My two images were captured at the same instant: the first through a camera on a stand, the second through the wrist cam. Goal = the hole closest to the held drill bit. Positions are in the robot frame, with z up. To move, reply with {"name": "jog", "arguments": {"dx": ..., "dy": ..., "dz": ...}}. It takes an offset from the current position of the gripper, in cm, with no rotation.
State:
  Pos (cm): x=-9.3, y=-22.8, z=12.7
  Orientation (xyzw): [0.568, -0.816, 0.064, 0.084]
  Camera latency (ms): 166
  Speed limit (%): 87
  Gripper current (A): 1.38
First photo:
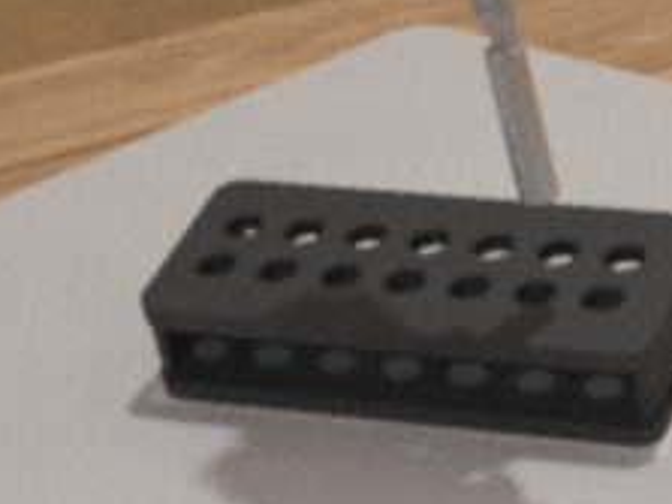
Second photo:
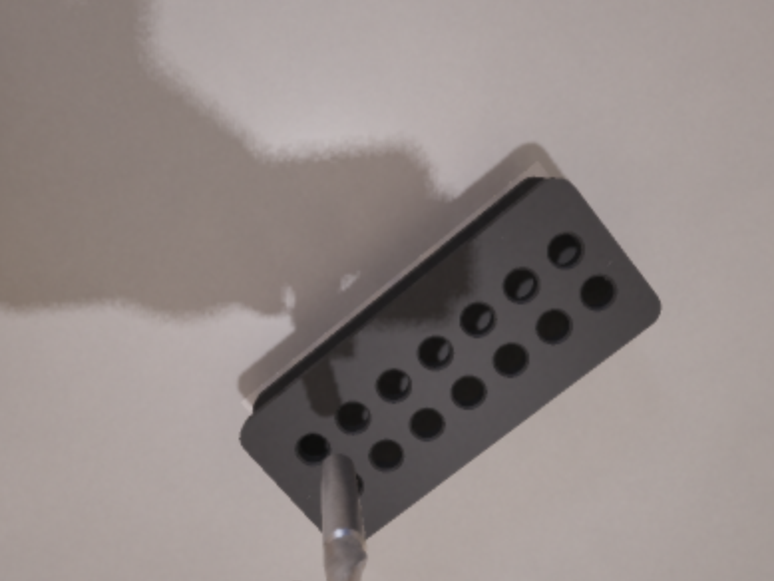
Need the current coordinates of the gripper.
x=-9.3, y=-22.8, z=12.7
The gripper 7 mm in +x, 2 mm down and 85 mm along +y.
{"name": "jog", "arguments": {"dx": 0.7, "dy": 8.5, "dz": -0.2}}
